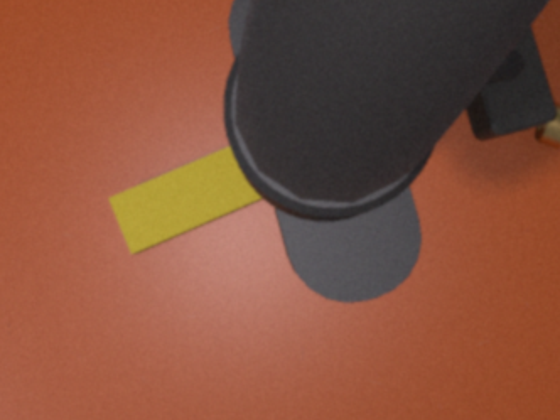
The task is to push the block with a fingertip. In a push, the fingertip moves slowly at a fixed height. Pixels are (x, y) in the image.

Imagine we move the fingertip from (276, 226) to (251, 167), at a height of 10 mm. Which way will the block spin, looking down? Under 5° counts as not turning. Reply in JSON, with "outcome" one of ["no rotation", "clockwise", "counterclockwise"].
{"outcome": "counterclockwise"}
